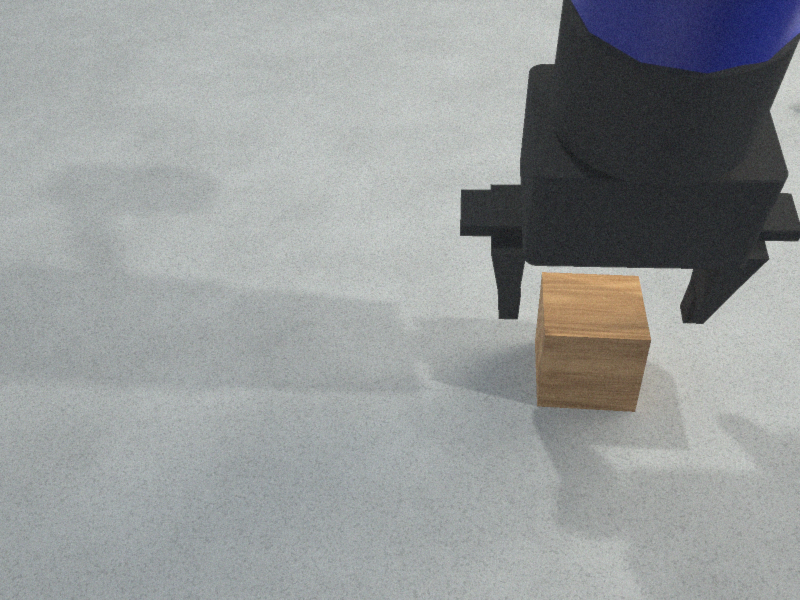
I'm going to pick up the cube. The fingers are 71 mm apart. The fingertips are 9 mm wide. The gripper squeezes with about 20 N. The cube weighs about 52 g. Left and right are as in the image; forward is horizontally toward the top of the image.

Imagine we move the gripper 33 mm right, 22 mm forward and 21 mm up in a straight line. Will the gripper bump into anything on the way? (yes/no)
no
